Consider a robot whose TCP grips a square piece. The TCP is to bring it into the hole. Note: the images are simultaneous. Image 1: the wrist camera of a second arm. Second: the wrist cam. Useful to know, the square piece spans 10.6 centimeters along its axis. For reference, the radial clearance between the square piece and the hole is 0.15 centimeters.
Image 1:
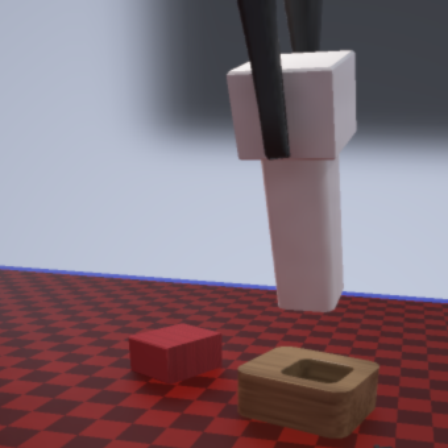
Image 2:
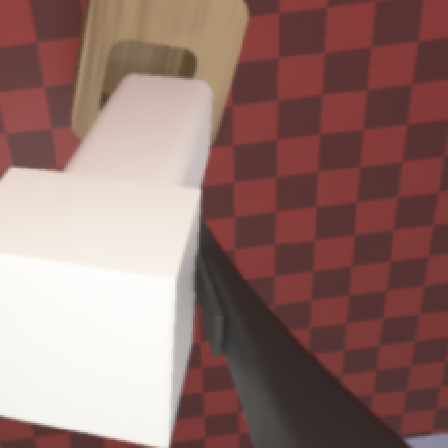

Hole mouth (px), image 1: (318, 369)
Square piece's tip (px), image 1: (311, 296)
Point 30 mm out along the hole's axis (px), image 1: (320, 315)
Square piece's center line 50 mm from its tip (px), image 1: (304, 200)
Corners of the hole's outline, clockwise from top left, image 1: (276, 372), (304, 356), (357, 366), (333, 384)
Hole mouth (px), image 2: (147, 85)
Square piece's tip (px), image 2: (164, 120)
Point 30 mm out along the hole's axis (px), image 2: (157, 122)
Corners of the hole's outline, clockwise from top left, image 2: (111, 38), (200, 50), (181, 129), (97, 119)
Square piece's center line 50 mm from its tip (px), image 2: (128, 201)
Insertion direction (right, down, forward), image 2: [-0.07, -0.50, 0.86]
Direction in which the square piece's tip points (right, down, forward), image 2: [0.24, -0.46, 0.85]
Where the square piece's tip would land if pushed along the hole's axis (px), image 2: (150, 71)
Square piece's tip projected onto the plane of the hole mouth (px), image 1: (308, 368)
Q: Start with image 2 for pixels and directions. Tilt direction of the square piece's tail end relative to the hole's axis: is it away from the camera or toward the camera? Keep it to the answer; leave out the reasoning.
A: Toward
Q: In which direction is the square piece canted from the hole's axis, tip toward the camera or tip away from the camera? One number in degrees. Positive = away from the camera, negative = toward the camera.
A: 6.6
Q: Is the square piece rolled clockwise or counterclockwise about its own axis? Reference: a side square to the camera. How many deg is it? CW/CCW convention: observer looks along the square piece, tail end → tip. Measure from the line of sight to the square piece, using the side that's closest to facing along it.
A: Counterclockwise, 19.9°
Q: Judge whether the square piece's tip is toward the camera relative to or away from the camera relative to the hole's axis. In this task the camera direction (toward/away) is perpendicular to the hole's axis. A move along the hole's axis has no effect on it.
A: Toward
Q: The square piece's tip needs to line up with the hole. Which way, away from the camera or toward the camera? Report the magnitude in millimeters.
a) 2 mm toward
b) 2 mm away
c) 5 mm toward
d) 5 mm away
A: d
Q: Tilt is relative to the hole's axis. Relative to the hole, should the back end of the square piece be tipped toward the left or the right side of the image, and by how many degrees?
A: Toward the right side, 16.9 degrees
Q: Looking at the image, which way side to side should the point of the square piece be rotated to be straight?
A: Left
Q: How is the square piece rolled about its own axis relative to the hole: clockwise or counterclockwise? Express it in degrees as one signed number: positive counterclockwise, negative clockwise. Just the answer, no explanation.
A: 10.4
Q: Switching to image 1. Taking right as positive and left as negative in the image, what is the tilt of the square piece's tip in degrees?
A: 6.1°
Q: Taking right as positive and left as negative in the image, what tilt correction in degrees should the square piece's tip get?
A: -6.1°
